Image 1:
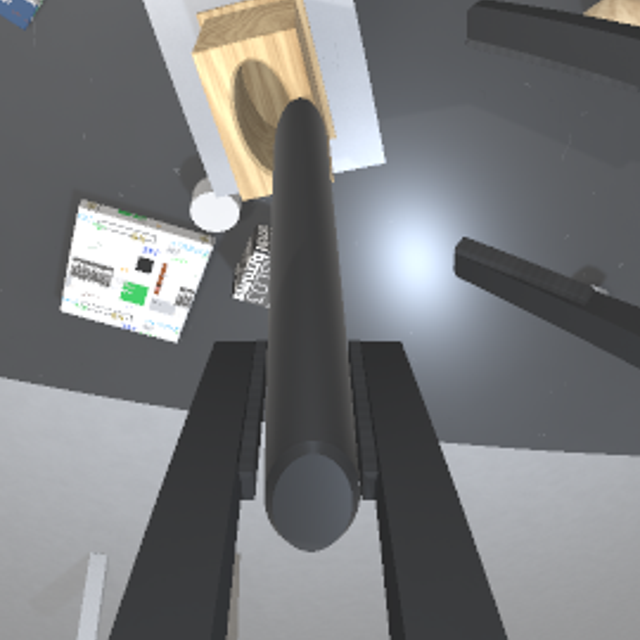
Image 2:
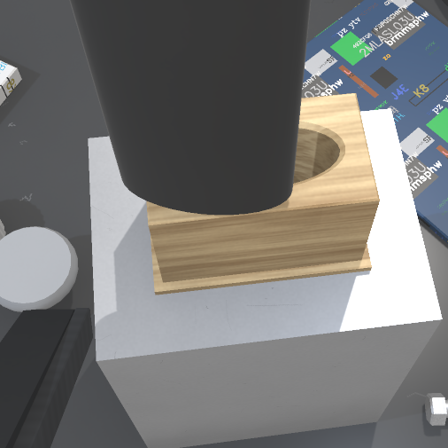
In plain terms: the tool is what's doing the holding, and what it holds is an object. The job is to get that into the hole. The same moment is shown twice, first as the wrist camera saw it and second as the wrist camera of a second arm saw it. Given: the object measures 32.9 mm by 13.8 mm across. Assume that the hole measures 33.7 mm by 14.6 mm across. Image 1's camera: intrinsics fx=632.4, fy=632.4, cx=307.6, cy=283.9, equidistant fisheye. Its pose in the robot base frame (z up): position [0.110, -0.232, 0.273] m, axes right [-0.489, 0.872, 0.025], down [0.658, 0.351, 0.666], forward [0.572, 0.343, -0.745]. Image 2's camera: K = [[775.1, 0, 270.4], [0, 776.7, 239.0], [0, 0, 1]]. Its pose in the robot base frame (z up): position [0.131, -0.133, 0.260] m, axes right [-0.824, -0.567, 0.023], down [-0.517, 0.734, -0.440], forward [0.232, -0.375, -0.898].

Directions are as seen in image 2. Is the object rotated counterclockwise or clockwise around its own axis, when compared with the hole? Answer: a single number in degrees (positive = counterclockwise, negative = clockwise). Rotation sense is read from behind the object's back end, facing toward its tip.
-13
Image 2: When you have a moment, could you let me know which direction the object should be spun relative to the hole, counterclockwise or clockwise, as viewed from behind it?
Counterclockwise
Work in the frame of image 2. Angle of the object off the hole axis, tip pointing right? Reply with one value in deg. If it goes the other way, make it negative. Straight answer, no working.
0
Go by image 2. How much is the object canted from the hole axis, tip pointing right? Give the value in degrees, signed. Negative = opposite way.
0
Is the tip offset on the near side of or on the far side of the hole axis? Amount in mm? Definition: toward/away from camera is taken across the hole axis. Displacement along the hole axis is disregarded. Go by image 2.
7.3 mm to the near side
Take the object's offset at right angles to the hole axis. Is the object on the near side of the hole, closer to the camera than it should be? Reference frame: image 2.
Yes
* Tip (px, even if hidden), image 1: (300, 152)
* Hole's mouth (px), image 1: (266, 121)
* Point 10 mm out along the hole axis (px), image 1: (265, 139)
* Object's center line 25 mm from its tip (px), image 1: (302, 207)
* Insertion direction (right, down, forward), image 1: [-0.02, -0.67, 0.75]
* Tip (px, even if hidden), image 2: (207, 185)
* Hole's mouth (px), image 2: (257, 155)
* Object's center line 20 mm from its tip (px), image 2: (201, 126)
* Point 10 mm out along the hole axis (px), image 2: (257, 126)
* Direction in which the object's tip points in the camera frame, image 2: [-0.02, 0.44, 0.90]
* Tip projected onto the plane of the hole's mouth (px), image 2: (207, 188)
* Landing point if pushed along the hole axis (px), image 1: (300, 150)
